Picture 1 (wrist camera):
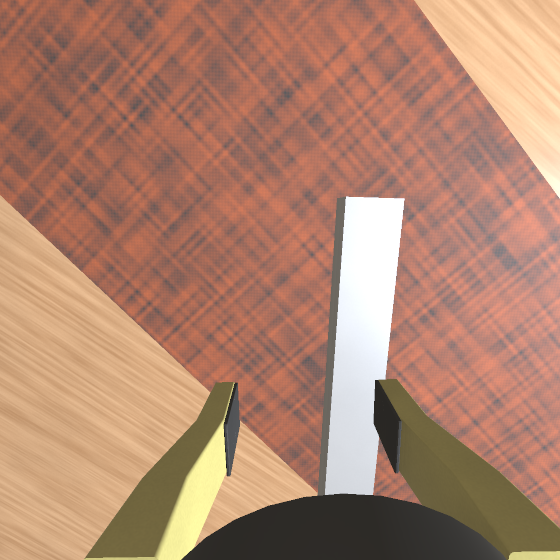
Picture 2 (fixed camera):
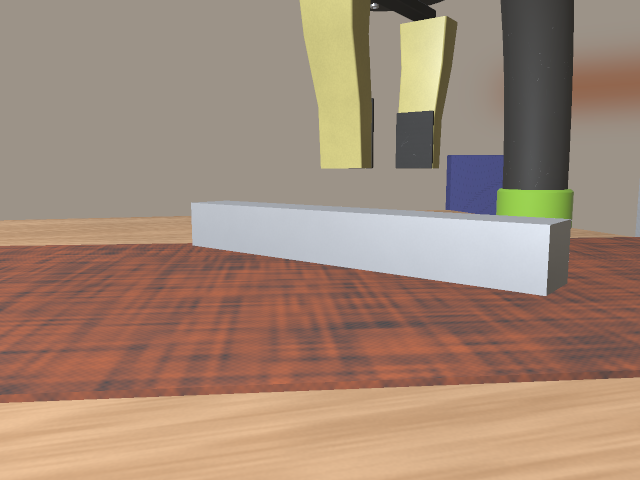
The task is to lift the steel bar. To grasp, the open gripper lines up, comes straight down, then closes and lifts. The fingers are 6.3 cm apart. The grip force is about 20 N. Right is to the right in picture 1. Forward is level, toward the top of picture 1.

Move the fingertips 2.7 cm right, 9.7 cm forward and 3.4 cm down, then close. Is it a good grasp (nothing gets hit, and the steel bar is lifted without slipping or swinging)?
No.

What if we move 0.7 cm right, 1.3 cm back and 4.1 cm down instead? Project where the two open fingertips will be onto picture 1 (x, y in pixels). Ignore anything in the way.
(259, 384) and (365, 382)
